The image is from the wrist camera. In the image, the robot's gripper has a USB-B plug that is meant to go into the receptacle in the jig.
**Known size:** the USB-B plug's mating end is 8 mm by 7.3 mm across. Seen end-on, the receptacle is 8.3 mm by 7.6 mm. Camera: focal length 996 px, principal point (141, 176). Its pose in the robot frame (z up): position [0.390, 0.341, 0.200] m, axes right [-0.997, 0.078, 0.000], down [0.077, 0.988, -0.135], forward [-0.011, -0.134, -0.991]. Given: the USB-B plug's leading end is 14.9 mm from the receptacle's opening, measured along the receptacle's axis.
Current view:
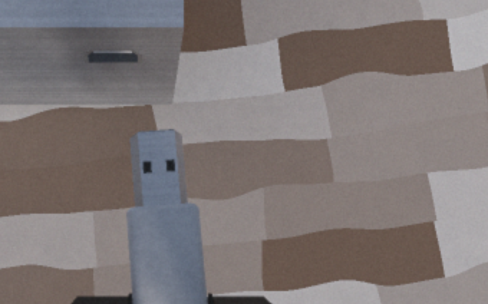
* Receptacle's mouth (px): (112, 56)
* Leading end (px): (155, 136)
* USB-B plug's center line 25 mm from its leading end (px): (168, 297)
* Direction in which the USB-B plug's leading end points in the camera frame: [-0.08, -0.97, 0.23]
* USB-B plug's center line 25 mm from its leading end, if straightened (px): (156, 299)
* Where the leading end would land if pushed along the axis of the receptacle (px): (155, 42)

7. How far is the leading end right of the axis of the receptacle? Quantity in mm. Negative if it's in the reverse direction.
6.9

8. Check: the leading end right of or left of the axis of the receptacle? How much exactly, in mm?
Right, 6.9 mm

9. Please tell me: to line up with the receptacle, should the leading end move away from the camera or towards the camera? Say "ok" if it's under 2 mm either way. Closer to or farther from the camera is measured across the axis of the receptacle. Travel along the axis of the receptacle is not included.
Away

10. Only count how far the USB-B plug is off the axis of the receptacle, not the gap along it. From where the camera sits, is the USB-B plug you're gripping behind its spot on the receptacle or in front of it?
In front

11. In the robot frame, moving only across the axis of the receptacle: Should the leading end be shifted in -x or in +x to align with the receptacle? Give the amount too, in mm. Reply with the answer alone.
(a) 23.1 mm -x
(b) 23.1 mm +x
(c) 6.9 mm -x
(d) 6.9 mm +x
d

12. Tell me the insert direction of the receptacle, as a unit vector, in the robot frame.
[-0.08, -1.00, 0.00]

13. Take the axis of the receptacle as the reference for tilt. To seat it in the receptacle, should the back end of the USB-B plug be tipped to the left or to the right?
left

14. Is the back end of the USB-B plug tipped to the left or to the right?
right

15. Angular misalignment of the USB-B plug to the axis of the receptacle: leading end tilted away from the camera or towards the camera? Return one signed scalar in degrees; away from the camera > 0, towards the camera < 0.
6

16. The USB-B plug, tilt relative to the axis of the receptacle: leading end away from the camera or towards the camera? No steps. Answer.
Away

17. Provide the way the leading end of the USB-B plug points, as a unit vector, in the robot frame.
[0.00, -1.00, -0.10]
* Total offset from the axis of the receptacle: 10.9 mm
